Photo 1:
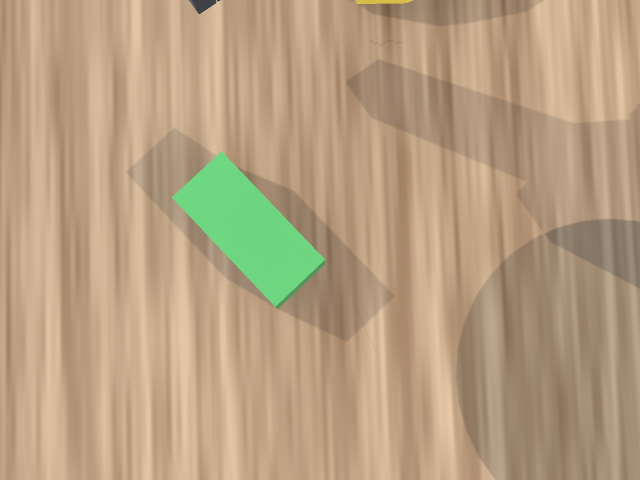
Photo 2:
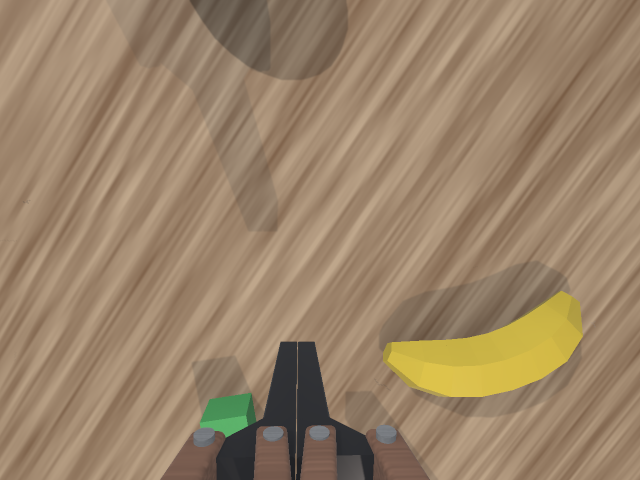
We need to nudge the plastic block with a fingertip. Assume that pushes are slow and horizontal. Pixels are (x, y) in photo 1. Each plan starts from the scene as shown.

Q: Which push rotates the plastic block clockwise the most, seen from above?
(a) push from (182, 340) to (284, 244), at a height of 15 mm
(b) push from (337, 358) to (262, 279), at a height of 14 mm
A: (b)

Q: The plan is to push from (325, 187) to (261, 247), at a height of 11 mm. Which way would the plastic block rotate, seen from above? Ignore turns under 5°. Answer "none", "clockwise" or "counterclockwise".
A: clockwise

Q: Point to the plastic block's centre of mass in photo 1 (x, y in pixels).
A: (250, 232)

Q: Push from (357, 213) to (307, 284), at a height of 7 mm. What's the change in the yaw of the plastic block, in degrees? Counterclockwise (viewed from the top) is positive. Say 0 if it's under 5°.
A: -29

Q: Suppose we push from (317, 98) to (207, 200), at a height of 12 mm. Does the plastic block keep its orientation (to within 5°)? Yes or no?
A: No

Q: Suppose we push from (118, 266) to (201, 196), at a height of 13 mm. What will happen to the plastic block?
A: It slides, and turns clockwise by about 25° (seen from above).

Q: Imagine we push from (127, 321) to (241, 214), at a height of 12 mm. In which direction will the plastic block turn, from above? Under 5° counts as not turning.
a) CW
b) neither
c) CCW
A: a

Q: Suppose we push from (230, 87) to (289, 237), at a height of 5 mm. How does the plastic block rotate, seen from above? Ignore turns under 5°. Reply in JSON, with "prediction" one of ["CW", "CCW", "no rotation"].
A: {"prediction": "CW"}
